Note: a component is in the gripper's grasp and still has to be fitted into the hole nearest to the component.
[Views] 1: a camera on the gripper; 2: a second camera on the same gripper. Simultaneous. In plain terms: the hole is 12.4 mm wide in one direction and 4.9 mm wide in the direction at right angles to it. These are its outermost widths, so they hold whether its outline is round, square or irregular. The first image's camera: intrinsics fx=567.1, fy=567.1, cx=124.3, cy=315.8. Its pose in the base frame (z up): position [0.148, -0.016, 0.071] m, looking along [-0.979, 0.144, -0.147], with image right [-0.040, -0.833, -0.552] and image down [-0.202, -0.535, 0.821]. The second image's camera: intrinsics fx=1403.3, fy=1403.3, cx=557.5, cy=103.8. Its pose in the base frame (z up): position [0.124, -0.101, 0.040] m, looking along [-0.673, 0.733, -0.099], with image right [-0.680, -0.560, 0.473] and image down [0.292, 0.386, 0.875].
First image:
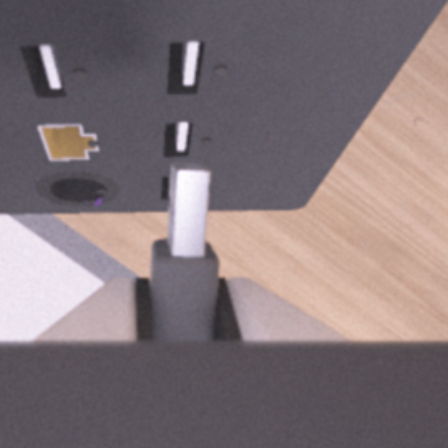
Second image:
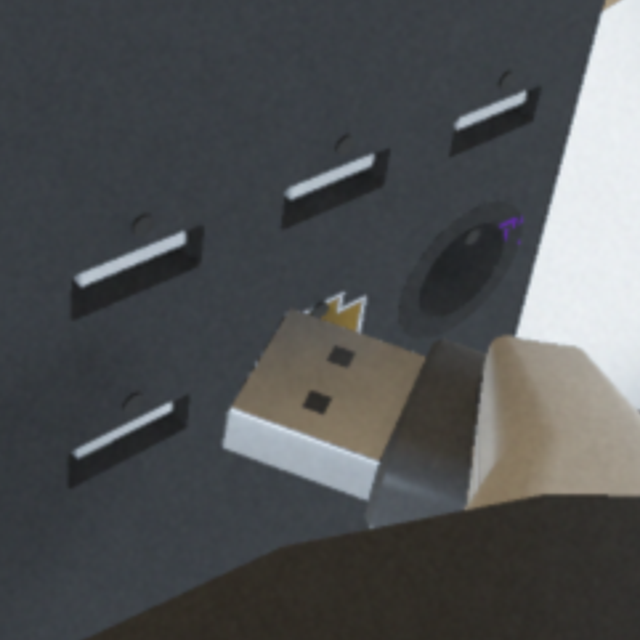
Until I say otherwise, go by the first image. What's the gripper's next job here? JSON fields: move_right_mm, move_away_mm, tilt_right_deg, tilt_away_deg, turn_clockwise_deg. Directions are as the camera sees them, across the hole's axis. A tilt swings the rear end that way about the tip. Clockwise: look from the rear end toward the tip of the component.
{"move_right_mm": -0.4, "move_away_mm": -0.8, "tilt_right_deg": 5, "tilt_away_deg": -31, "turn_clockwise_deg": -2}
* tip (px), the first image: (189, 166)
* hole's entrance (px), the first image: (184, 70)
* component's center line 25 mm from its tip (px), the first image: (178, 329)
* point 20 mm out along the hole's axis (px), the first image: (187, 197)
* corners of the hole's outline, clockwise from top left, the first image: (169, 42), (205, 41), (197, 94), (166, 95)
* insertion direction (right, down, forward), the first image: [0.00, -0.98, 0.20]
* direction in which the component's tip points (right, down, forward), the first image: [0.03, -0.94, -0.33]
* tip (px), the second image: (255, 374)
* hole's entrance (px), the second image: (139, 271)
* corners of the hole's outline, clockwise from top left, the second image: (71, 278), (204, 223), (201, 265), (70, 322)
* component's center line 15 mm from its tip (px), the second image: (437, 440)
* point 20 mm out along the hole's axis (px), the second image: (287, 424)
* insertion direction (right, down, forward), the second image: [-0.70, -0.52, 0.49]
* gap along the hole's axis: 14.9 mm
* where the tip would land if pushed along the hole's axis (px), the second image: (147, 264)
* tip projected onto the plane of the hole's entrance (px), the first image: (187, 73)
